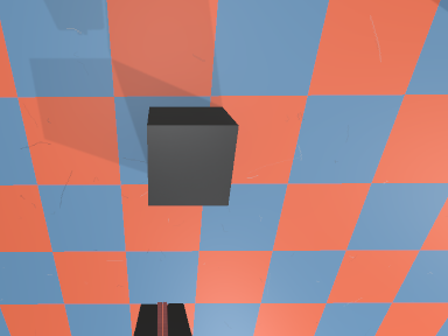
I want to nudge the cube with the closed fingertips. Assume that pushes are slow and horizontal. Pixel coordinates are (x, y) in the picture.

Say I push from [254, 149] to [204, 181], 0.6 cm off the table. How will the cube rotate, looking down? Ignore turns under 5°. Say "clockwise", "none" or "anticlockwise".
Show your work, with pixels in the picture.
In the picture, it goes mostly left.
The center of mass is at [187, 154]. Projected to the push's height, it's at [185, 146].
The push's line passes below the center of mass.
Pushing left, below the center of mass, turns it clockwise.
Answer: clockwise
